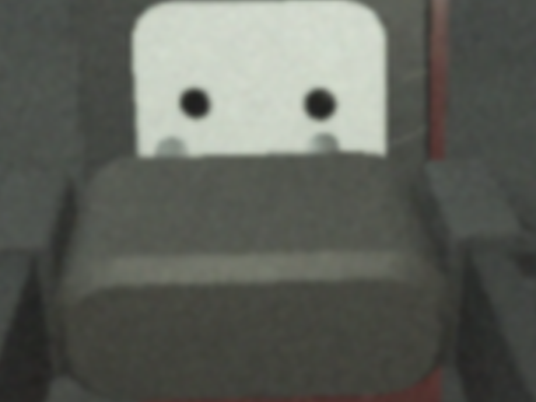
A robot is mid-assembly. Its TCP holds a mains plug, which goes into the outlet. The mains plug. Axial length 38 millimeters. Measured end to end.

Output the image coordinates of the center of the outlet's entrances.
x=256, y=104

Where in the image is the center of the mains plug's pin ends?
x=247, y=148

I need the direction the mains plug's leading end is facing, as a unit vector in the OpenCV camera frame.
[0.00, -0.45, 0.89]

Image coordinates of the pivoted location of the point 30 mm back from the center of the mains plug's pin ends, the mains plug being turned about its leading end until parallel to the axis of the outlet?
x=182, y=225

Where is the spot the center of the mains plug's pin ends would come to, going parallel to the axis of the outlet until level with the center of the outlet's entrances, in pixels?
x=278, y=111

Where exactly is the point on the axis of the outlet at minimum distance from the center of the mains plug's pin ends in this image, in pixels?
x=221, y=139

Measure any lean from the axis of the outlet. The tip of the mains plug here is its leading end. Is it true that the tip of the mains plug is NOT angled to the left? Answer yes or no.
no

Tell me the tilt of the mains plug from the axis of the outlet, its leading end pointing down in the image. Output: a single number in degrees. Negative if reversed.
-13

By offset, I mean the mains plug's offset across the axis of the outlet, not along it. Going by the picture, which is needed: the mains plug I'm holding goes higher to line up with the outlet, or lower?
higher

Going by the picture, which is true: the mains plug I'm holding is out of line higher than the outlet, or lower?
lower

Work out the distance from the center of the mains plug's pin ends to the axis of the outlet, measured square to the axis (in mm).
3 mm
